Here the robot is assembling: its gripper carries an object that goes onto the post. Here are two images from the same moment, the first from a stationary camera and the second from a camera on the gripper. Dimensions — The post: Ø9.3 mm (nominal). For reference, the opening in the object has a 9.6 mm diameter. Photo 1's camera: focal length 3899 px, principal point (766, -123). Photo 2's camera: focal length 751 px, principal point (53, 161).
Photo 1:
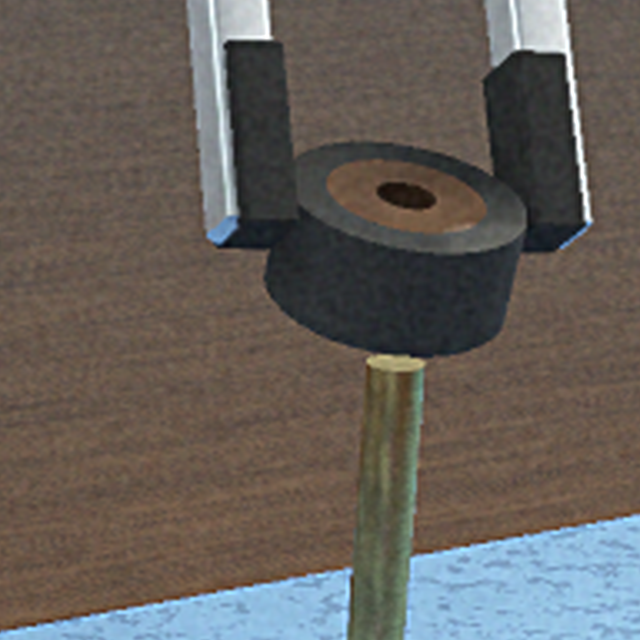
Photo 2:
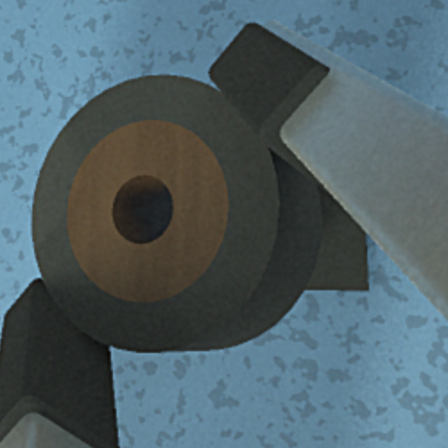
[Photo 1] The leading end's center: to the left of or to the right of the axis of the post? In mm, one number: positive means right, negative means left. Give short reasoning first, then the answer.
Leading end at (383, 300), post at (395, 362)
Gap along the axis ≈ 10.3 mm
Pushed straight on, it lands at (379, 363)
Its miss has a component of 16.3 px left
Scale that way ≈ 6.37 px/mm
Offset = 16.3 / 6.37 = 2.6 mm
Final answer: -2.6

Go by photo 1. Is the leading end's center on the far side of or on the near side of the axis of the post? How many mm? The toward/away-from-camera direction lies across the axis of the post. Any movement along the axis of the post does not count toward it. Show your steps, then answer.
Photo 1: leading end at (383, 300), post at (395, 362)
Photo 2: leading end at (199, 225), post at (203, 235)
Let g be the gap along the axis, d the offset away from photo 1's camera, and s the offset to the right in photo 1
s ≈ -2.6 mm
In photo 1 it looks 9.6 mm out along the axis: 0.96 g + 0.27 d = 9.6
In photo 2 it looks -1.7 mm across the axis (down is positive): 0.94 d + 0.34 s = -1.7
Solving: g = 10.2 mm, d = -0.9 mm
Final answer: 0.9 mm to the near side

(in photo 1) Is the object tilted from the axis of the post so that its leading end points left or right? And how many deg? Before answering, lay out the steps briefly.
Leading end at (383, 300)
10 mm back along its center line: (396, 244)
If it were straight, that would be at (388, 238)
The difference has a component of 8.2 px right
At about 6.42 px/mm, that's 8.2 / 6.42 = 1.3 mm
Its back end leans asin(1.3 / 10) = 7° that way, so its leading end points left
Final answer: 7° left

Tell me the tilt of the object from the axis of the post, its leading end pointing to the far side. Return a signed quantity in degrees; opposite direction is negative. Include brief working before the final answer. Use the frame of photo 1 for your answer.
Leading end at (383, 300)
10 mm back along its center line: (396, 244)
If it were straight, that would be at (388, 238)
The difference has a component of 3.0 px to the near side
At about 1.56 px/mm, that's 3.0 / 1.56 = 1.9 mm
Its back end leans asin(1.9 / 10) = 11° that way, so its leading end points to the far side
Final answer: +11
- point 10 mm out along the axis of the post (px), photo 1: (400, 301)
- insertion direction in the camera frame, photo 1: [-0.08, 0.99, 0.15]
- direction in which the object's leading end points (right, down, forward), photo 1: [-0.22, 0.92, 0.32]
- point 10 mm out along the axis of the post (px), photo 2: (188, 237)
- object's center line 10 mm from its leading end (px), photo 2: (170, 217)
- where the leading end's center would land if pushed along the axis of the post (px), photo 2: (214, 224)

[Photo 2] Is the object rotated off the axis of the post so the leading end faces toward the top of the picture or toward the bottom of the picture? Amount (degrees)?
7° down

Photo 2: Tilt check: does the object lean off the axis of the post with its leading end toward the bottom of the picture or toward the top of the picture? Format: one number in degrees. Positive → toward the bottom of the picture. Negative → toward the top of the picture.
+7
